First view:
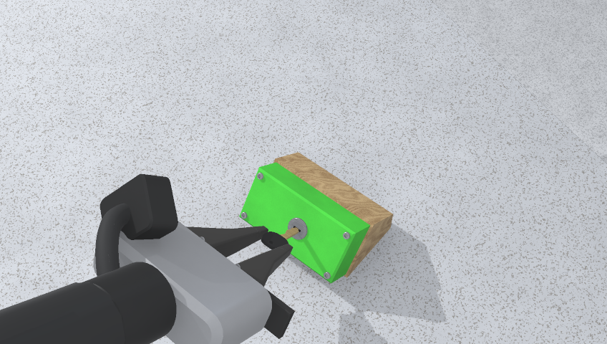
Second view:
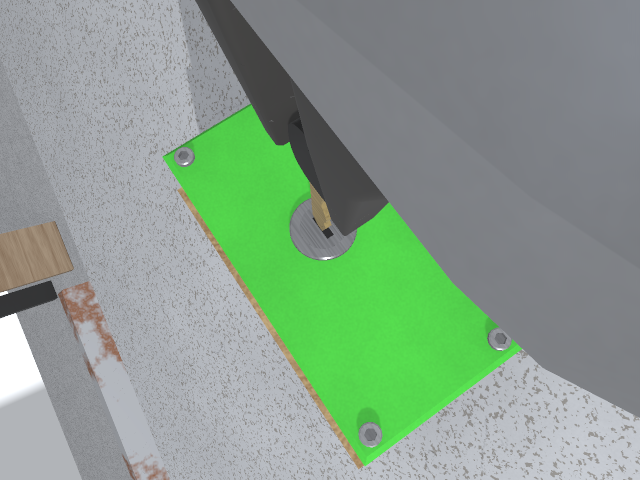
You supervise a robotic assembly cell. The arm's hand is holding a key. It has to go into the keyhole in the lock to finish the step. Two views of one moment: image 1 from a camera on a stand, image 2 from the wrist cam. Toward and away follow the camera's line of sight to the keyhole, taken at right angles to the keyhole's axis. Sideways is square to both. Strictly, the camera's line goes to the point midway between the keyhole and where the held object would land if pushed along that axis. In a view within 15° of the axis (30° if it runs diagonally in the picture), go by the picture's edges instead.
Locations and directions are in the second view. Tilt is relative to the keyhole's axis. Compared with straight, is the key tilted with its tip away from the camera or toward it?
It's tilted with its tip toward the camera.

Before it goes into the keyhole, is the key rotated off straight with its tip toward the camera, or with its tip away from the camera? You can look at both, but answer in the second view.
It's rotated with its tip toward the camera.
